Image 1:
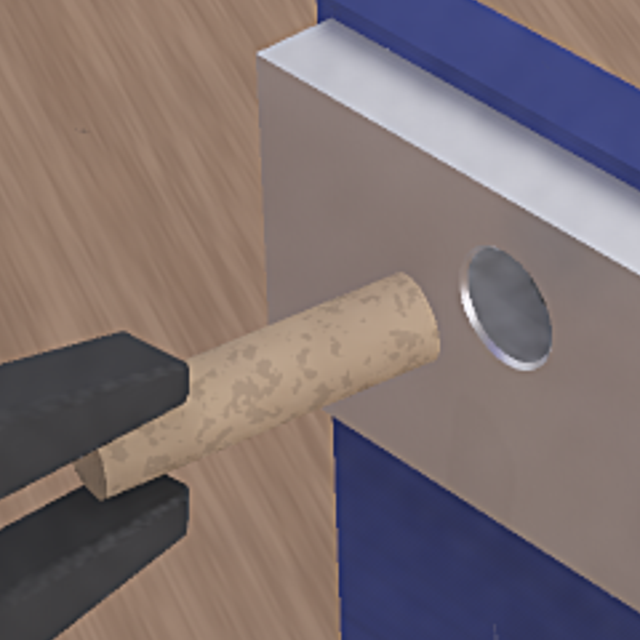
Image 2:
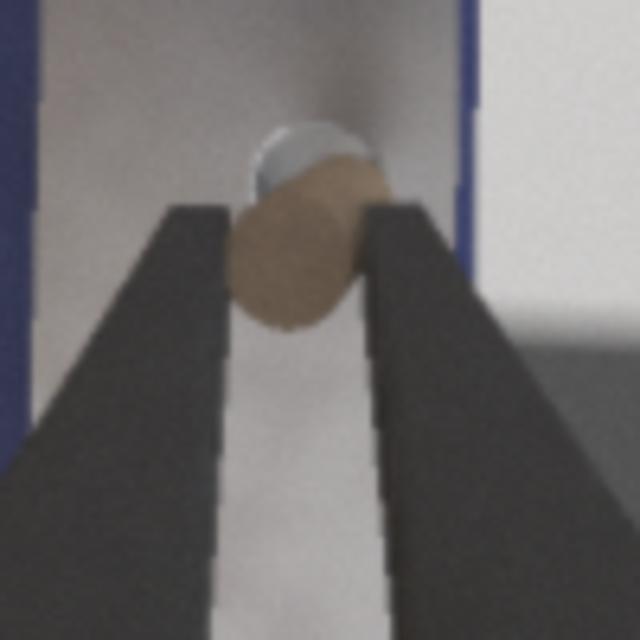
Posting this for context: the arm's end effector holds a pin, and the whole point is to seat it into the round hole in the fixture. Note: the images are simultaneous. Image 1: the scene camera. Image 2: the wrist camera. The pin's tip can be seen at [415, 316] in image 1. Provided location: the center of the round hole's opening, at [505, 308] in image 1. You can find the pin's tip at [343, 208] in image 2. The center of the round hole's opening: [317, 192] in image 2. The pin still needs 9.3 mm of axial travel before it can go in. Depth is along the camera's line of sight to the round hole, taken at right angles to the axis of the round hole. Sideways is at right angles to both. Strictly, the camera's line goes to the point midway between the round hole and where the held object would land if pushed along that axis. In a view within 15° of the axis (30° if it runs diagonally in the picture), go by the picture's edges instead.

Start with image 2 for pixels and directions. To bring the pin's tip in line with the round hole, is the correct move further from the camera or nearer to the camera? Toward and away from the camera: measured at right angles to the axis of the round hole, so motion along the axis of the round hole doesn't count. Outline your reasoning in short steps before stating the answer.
Image 2: tip at [343, 208], round hole at [317, 192]
Image 1: tip at [415, 316], round hole at [505, 308]
Let g be the gap along the axis, d the offset away from image 2's camera, and s the offset to the right in image 2
s ≈ 2.4 mm
In image 2 it looks 0.8 mm out along the axis: 0.31 g + 0.95 d - 0.02 s = 0.8
In image 1 it looks 7.4 mm out along the axis: 0.83 g - 0.34 d - 0.44 s = 7.4
Solving: g = 9.3 mm, d = -2.1 mm
So: further
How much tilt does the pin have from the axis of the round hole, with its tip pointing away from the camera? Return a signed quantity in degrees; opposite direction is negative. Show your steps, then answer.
Tip at [343, 208]
30 mm back along its center line: [293, 255]
If it were straight, that would be at [320, 357]
The difference has a component of 90.3 px nearer to the camera
At about 15.4 px/mm, that's 90.3 / 15.4 = 5.9 mm
Its tail end leans asin(5.9 / 30) = 11° that way, so its tip points further from the camera
So: 11
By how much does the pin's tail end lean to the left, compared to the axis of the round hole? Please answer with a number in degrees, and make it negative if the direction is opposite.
6
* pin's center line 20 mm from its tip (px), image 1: [217, 399]
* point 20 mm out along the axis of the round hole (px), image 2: [301, 275]
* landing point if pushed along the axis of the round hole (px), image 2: [348, 173]
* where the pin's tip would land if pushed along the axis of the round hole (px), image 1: [492, 275]
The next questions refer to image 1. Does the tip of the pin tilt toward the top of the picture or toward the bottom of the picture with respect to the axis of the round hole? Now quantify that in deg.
down, 5°
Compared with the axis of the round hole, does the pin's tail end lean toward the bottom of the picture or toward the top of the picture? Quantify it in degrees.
up, 5°
